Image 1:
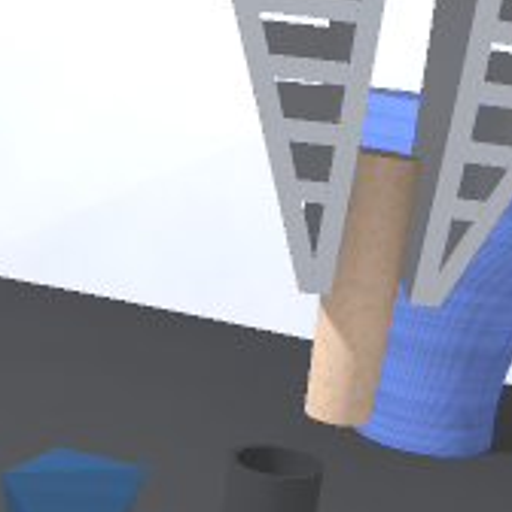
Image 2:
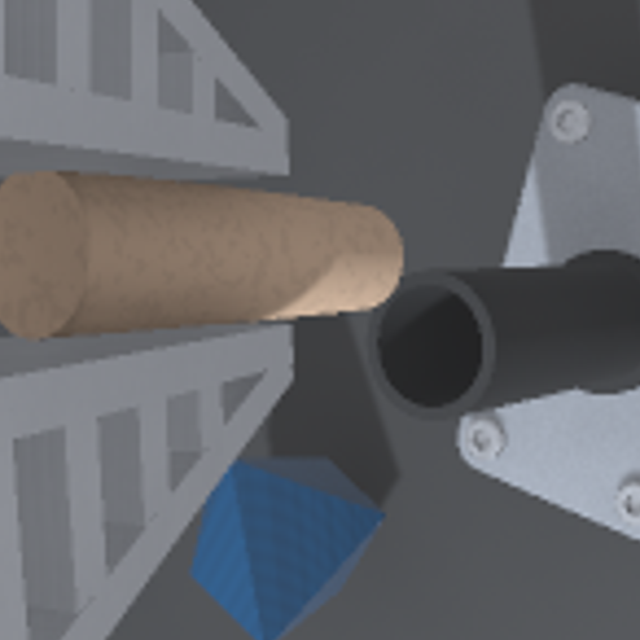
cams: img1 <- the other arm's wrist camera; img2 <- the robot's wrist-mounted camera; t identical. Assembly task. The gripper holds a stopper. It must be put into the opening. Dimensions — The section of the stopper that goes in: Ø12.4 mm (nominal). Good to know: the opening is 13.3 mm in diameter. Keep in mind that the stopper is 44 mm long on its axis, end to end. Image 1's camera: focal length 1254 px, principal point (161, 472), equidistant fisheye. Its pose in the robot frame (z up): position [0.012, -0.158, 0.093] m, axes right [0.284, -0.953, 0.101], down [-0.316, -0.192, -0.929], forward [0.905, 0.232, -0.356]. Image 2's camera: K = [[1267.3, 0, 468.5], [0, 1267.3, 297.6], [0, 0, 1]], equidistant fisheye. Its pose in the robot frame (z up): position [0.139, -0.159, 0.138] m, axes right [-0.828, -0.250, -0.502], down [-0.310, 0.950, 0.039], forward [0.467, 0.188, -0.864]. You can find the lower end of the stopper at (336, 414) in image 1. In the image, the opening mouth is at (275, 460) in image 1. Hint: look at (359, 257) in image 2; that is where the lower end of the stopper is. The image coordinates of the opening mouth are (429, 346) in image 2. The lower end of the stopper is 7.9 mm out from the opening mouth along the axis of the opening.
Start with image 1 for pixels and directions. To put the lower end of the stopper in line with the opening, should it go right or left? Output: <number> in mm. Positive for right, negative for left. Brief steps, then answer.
Tip at (336, 414), opening at (275, 460)
Gap along the axis ≈ 7.9 mm
Pushed straight in, it lands at (329, 458)
Its miss has a component of 53.4 px right
Scale that way ≈ 5.99 px/mm
Offset = 53.4 / 5.99 = 8.9 mm
So: -8.9

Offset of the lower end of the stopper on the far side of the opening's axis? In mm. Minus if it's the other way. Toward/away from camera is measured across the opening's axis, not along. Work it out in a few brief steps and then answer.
Image 1: tip at (336, 414), opening at (275, 460)
Image 2: tip at (359, 257), opening at (429, 346)
Let g be the gap along the axis, d the offset away from image 1's camera, and s the offset to the right in image 1
s ≈ 8.9 mm
In image 1 it looks 9.1 mm out along the axis: 0.94 g + 0.34 d - 0.01 s = 9.1
In image 2 it looks 5.9 mm out along the axis: 0.53 g + 0.8 d - 0.26 s = 5.9
Solving: g = 8.0 mm, d = 5.0 mm
So: 5.0

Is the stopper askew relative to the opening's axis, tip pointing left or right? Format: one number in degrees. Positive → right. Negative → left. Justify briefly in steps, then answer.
Tip at (336, 414)
30 mm back along its center line: (367, 239)
If it were straight, that would be at (362, 239)
The difference has a component of 4.2 px right
At about 6.24 px/mm, that's 4.2 / 6.24 = 0.7 mm
Its rear end leans asin(0.7 / 30) = 1° that way, so its tip points left
So: -1

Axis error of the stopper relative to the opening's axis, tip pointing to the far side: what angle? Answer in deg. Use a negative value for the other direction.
0
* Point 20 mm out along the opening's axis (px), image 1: (291, 345)
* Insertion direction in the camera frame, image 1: [-0.10, 0.93, 0.36]
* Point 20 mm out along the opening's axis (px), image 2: (317, 361)
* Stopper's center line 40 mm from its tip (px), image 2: (72, 253)
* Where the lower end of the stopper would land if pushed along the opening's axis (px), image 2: (401, 256)

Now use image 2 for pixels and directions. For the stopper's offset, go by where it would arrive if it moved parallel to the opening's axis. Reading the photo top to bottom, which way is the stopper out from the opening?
Toward the top

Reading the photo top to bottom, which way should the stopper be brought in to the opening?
Toward the bottom
